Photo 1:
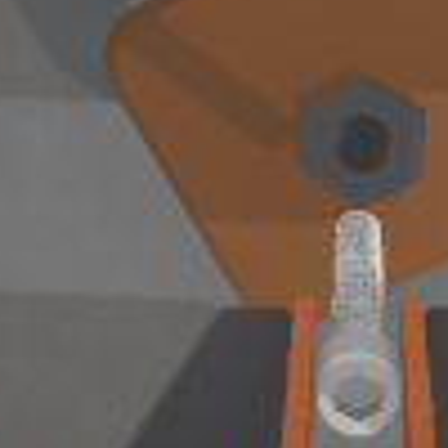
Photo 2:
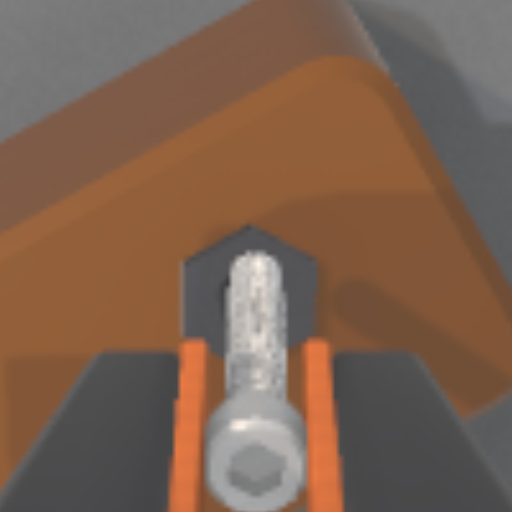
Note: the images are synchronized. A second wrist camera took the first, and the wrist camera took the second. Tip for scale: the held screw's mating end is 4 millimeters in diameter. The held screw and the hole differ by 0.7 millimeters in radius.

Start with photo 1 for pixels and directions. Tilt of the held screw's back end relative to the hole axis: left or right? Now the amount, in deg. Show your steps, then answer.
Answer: Tip at (358, 230)
20 mm back along its center line: (358, 341)
If it were straight, that would be at (331, 338)
The difference has a component of 27.1 px right
At about 14.06 px/mm, that's 27.1 / 14.06 = 1.9 mm
Its back end leans asin(1.9 / 20) = 5° that way, so its tip points left
=> right, 5 degrees

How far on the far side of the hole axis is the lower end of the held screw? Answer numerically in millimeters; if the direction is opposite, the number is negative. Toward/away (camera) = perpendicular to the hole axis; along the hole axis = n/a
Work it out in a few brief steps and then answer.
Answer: Photo 1: tip at (358, 230), hole at (363, 144)
Photo 2: tip at (255, 276), hole at (249, 300)
Let g be the gap along the axis, d the offset away from photo 1's camera, and s the offset to the right in photo 1
s ≈ 1.5 mm
In photo 1 it looks 7.1 mm out along the axis: 0.34 g + 0.94 d - 0.02 s = 7.1
In photo 2 it looks -1.6 mm out along the axis: 0.42 g - 0.82 d - 0.39 s = -1.6
Solving: g = 7.3 mm, d = 5.0 mm
=> 5.0

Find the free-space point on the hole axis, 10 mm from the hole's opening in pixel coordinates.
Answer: (352, 184)

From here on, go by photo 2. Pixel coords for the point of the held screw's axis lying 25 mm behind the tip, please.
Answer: (255, 443)

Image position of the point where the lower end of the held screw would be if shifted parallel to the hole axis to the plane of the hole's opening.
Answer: (247, 239)

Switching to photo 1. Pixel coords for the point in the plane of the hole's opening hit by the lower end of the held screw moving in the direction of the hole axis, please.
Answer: (366, 200)

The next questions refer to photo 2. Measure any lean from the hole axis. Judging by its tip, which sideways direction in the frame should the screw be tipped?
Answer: Left
